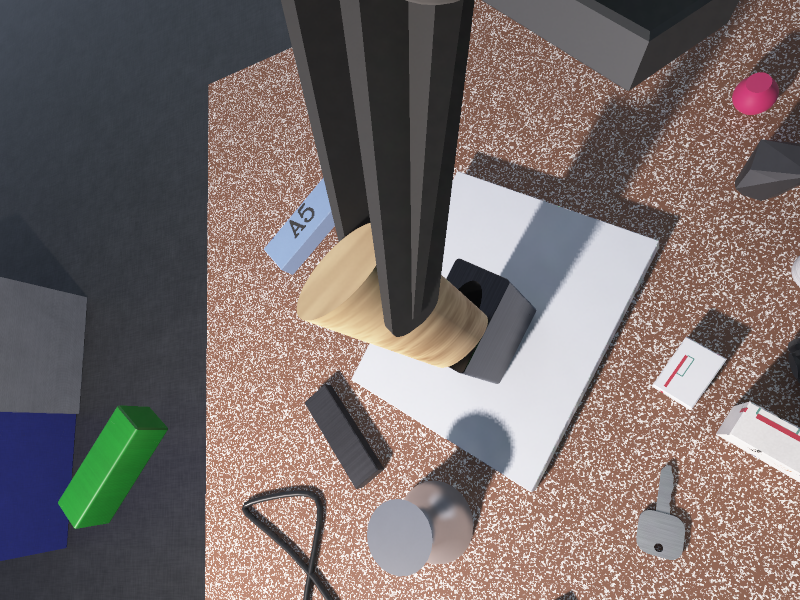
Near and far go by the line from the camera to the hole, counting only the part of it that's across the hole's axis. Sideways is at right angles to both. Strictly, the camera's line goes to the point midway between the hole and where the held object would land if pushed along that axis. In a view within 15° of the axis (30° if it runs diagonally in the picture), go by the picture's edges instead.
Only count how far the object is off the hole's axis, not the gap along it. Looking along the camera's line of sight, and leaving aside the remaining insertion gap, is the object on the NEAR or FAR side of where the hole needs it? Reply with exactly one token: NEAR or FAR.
NEAR
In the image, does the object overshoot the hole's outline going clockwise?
Yes.
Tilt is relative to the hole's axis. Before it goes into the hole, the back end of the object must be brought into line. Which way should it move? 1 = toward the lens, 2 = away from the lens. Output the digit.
2
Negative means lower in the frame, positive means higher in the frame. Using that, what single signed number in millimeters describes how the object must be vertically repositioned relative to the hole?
+10 mm
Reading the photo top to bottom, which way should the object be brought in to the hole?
Toward the top
